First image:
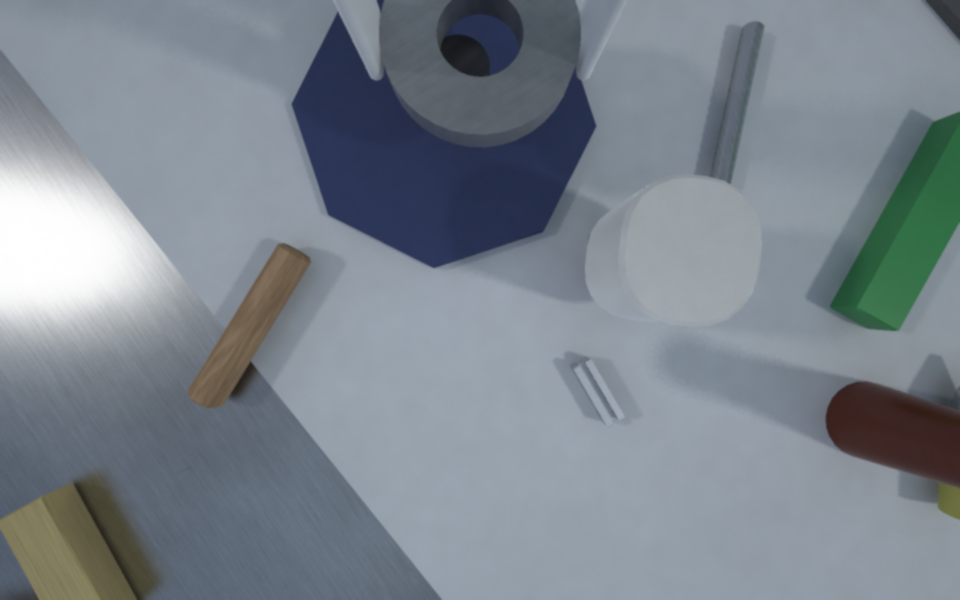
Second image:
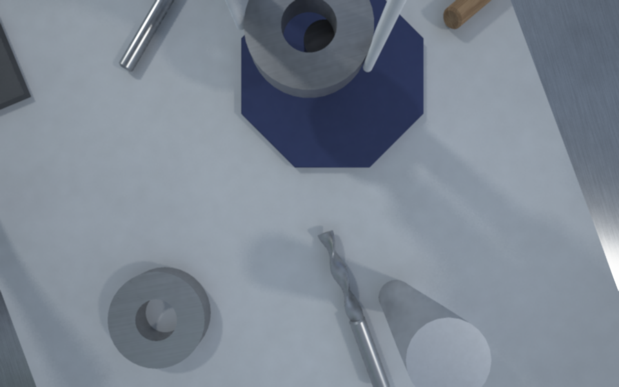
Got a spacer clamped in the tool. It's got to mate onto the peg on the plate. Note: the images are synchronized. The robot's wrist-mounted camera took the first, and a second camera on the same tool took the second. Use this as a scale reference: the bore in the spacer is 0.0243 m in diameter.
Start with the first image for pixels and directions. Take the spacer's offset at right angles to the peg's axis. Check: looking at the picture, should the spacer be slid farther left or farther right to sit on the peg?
Farther left

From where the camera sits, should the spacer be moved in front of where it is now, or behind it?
in front

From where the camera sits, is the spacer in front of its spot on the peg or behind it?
behind

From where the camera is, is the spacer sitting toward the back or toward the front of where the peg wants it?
back
